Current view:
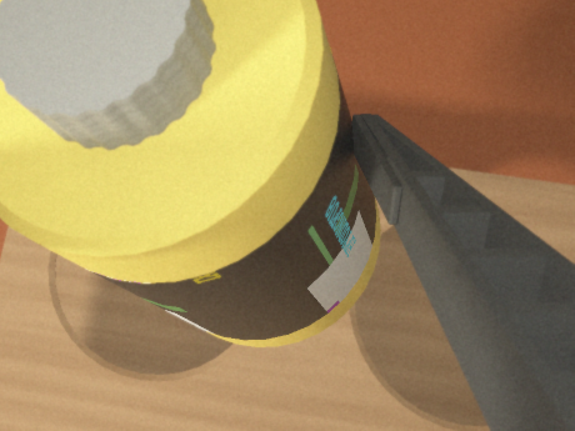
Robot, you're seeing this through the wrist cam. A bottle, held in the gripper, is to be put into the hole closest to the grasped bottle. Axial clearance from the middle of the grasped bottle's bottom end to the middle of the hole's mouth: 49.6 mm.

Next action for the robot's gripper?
Swing the bottle's rear end 19° right, pivoting on its lower end. Shift the bottle 28.6 mm left. Then guide it straight in.
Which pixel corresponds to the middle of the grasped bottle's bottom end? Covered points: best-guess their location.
(264, 231)
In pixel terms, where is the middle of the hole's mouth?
(159, 265)
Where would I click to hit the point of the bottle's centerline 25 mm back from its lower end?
(240, 203)
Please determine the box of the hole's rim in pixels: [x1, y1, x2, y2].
[55, 167, 263, 374]
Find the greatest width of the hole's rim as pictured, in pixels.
209 px
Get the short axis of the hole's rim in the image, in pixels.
206 px
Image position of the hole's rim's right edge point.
(263, 265)
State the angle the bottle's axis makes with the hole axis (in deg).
19°
